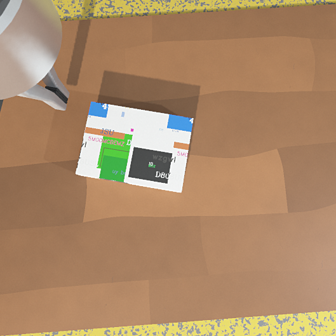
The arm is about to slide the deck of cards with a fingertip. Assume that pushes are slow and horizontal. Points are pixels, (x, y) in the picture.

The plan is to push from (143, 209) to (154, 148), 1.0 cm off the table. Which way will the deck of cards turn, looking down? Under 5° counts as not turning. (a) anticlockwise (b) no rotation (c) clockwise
a
